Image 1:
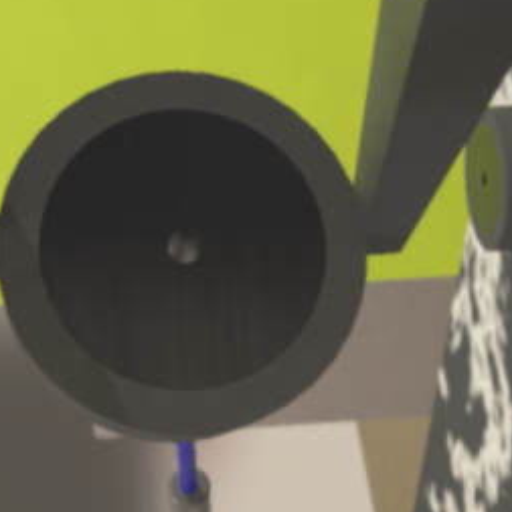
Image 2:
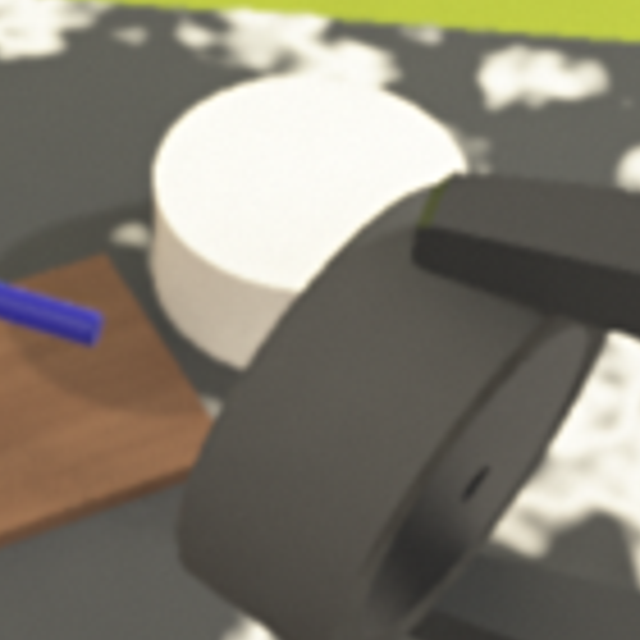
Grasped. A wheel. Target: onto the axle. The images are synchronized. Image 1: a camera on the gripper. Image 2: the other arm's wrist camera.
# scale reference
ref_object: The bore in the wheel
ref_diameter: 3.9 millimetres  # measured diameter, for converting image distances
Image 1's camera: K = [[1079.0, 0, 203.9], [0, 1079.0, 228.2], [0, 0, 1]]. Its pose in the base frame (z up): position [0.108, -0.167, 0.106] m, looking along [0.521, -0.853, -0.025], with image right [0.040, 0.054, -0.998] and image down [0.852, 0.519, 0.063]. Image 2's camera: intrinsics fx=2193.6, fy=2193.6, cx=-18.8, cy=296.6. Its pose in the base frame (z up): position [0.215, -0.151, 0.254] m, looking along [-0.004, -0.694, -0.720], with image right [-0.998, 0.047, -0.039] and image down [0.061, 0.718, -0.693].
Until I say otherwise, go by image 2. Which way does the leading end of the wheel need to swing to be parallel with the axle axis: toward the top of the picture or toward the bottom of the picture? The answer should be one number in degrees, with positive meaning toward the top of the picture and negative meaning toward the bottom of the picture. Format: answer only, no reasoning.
-17
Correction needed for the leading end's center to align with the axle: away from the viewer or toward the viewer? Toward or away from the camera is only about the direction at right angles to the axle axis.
toward
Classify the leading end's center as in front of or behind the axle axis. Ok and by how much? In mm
behind, 1.3 mm
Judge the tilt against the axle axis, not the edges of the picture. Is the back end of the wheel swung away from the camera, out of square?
No
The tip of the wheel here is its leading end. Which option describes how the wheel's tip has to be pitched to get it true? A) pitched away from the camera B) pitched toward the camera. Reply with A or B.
B
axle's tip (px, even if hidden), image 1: [179, 358]
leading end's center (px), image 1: [171, 275]
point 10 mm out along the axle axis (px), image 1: [177, 327]
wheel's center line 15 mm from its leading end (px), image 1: [183, 248]
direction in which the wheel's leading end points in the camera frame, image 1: [-0.12, 0.24, 0.96]
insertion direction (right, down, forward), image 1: [0.01, 0.52, 0.86]
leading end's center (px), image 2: [320, 377]
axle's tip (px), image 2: [96, 330]
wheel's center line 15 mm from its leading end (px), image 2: [459, 473]
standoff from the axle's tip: 20.6 mm
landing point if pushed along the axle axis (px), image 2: [105, 312]
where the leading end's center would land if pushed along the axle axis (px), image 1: [177, 344]
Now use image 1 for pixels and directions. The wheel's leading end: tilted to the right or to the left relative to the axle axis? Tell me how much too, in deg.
left, 6 deg
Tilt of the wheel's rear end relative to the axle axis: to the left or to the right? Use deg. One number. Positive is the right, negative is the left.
6
